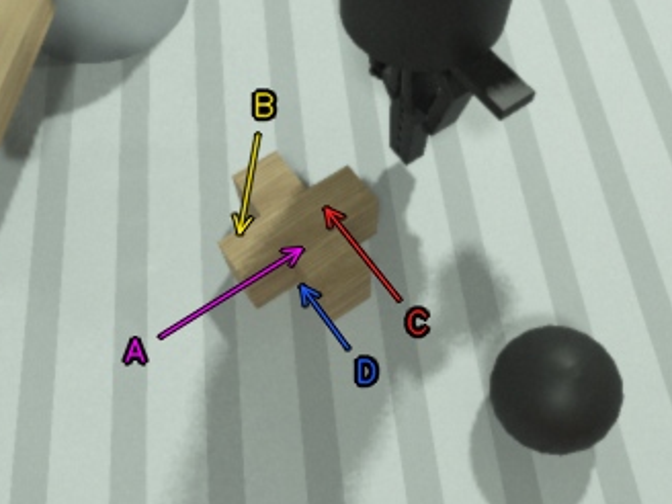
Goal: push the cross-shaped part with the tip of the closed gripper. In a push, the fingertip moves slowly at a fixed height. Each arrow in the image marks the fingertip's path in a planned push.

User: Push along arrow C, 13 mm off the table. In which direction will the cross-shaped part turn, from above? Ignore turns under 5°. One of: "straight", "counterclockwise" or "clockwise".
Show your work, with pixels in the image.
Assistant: The push goes from [399, 299] to [326, 209].
In the image, it goes mostly up.
The center of mass is at [302, 237].
The push's line passes right of the center of mass.
Pushing up, right of the center of mass, turns it counterclockwise.
Answer: counterclockwise
